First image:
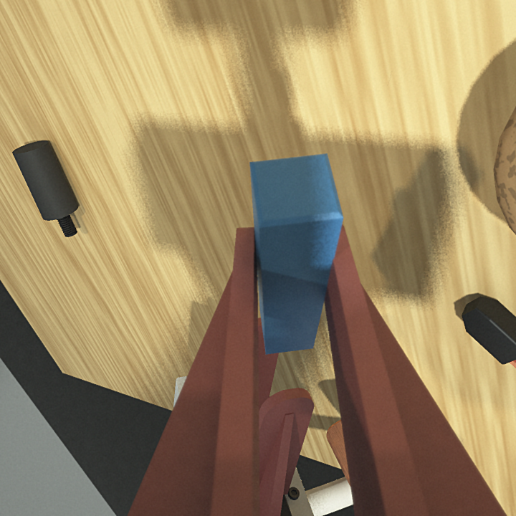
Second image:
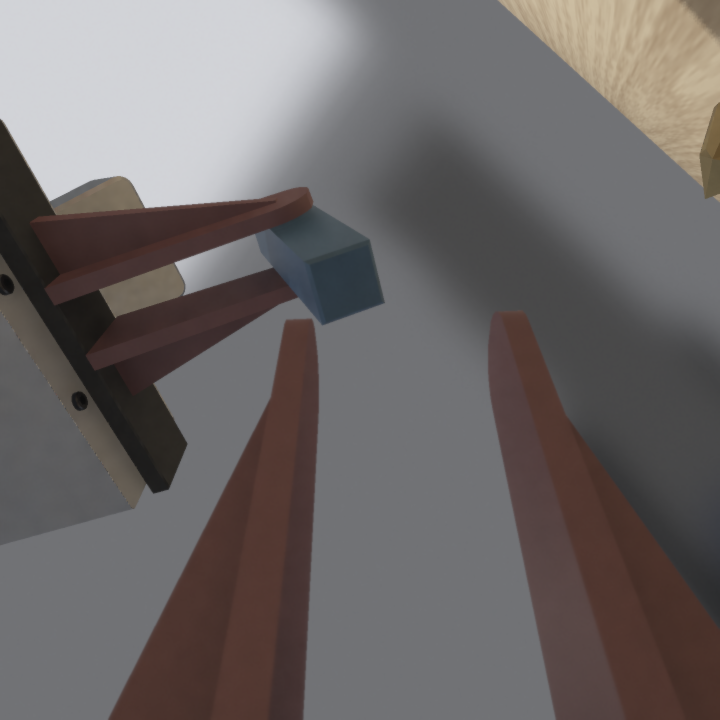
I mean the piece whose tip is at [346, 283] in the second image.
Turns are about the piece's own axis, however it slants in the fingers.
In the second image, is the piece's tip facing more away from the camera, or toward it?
toward
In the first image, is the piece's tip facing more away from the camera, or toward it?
away
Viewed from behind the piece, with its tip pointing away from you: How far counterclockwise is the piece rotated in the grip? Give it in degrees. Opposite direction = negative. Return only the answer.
+6
